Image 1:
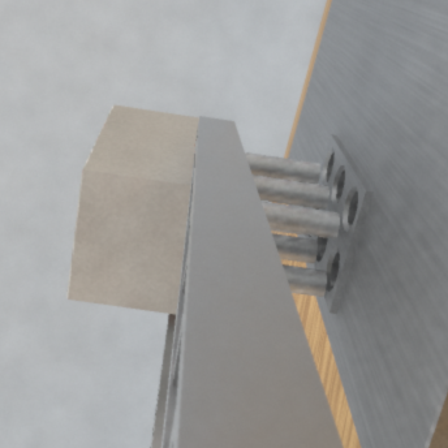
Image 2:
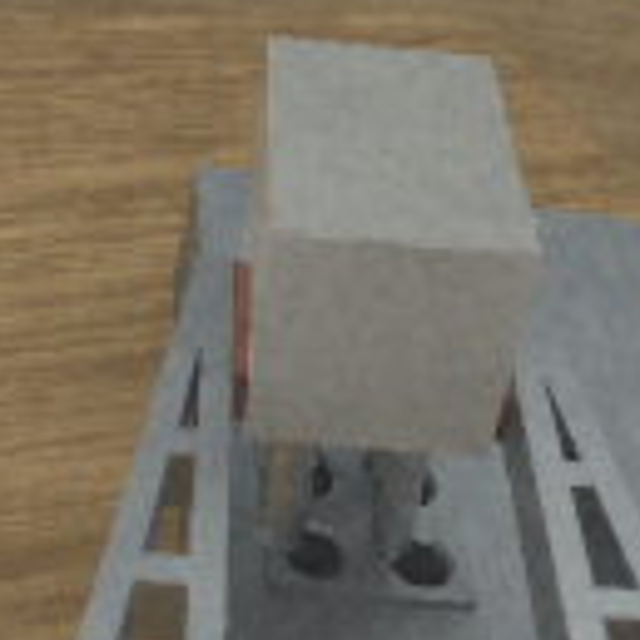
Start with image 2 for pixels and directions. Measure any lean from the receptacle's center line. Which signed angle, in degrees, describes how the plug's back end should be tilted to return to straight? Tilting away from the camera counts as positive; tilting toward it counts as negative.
+1.6°

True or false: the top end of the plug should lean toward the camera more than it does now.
False

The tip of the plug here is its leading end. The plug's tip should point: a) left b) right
a

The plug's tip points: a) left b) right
b

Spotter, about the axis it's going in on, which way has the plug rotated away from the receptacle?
Clockwise

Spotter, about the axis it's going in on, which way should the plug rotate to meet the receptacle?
Counterclockwise

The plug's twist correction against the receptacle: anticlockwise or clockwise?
The twist correction is anticlockwise.

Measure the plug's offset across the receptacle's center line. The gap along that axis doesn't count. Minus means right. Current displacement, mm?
3.3 mm

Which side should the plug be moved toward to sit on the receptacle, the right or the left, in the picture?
right
